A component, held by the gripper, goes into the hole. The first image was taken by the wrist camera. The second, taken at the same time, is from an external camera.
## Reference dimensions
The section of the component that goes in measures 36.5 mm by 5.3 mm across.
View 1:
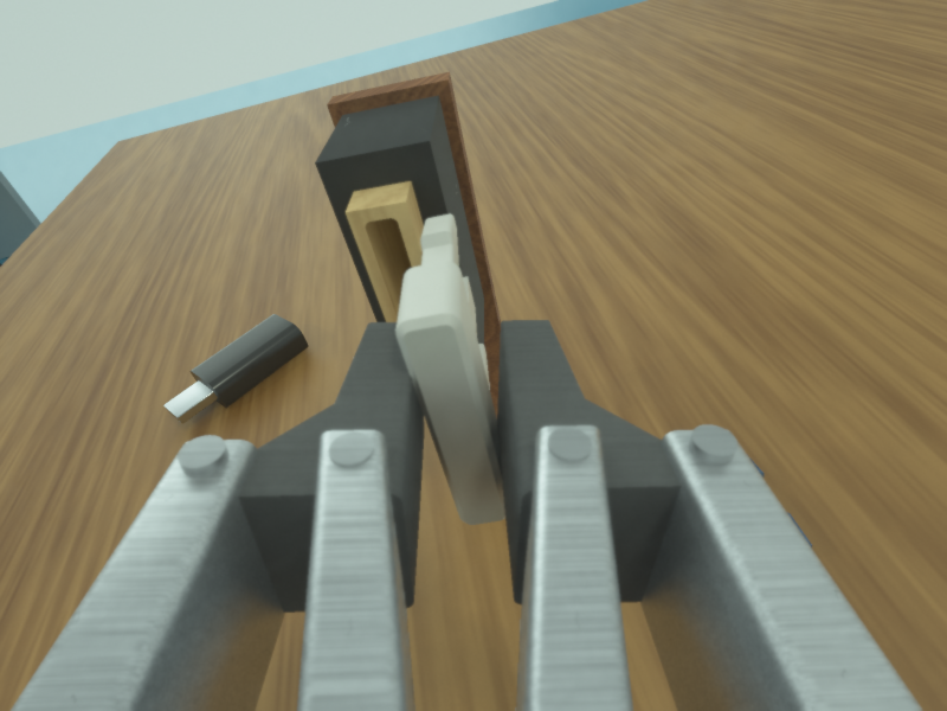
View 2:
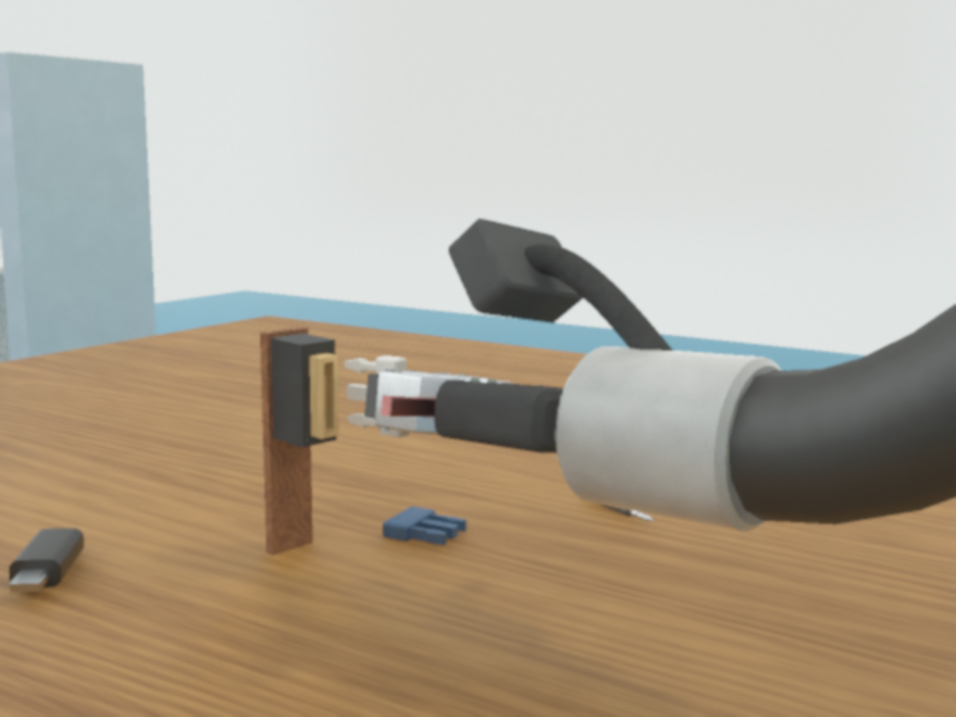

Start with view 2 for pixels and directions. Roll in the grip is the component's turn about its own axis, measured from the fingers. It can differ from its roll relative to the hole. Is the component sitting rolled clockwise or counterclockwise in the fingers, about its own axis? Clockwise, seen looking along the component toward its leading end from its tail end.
Counterclockwise

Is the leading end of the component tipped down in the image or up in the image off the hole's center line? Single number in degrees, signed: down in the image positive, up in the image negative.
5

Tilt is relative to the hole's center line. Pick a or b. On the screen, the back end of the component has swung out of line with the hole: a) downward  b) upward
b

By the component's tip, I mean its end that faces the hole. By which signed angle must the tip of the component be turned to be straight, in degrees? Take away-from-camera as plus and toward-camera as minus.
+2°

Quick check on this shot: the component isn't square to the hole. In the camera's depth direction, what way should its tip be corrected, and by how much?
Away from the camera, 2°

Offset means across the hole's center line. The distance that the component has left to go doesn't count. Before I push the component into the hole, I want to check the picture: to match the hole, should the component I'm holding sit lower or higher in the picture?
lower

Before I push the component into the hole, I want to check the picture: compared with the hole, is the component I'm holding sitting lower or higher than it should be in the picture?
higher

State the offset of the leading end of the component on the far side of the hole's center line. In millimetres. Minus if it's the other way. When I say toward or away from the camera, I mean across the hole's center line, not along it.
9.9

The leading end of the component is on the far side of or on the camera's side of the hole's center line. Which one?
Far side

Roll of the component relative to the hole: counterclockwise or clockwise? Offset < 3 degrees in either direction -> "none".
none

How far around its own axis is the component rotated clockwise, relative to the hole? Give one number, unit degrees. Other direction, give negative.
0

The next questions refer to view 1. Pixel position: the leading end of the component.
(458, 293)

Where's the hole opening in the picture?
(407, 302)

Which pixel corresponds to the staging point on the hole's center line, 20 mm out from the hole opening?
(395, 367)

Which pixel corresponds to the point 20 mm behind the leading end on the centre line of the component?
(459, 354)

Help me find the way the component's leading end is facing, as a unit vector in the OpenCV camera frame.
[-0.03, -0.60, 0.80]

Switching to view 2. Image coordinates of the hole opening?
(329, 397)

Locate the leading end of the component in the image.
(349, 391)

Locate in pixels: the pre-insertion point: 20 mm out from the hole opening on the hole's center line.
(354, 403)

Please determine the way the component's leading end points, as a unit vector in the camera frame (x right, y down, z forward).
[-0.76, -0.07, 0.65]

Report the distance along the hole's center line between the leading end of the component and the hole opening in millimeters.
2.8 mm

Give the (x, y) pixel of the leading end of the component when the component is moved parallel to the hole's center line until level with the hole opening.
(346, 390)

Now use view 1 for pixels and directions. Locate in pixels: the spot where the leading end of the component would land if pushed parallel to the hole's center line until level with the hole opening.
(458, 285)
